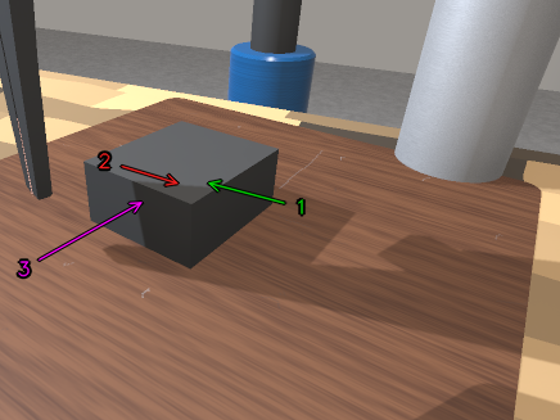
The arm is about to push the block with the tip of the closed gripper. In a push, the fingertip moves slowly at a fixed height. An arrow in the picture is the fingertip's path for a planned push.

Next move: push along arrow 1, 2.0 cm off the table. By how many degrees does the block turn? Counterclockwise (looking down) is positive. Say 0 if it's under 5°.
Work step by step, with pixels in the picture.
The push goes from [284, 202] to [209, 183].
In the picture, it goes mostly left.
The center of mass is at [185, 184]. Projected to the push's height, it's at [185, 176].
The push's line passes through the center of mass.
Pushing left, through the center of mass, slides it with almost no turn.
Answer: 0
